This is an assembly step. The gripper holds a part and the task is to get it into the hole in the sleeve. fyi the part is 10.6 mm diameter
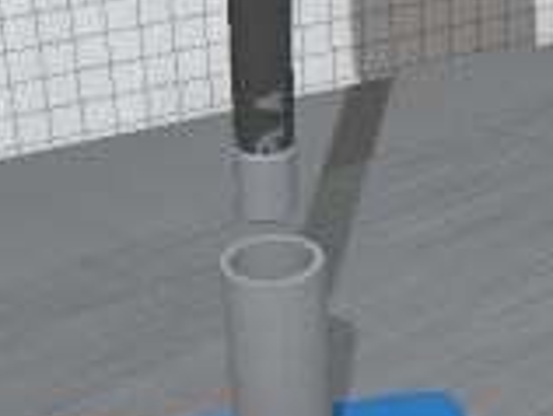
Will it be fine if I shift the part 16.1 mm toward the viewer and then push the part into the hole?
Not yet. Tilt the part's tail end 4.7° away from the viewer, pivoting on its leading end. Then make that move, and push it straight in.
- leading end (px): (266, 211)
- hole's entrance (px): (271, 259)
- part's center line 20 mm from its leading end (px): (263, 112)
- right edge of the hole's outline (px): (314, 256)
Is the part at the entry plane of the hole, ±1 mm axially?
yes
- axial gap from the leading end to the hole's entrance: 0.7 mm
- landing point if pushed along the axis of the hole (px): (266, 214)
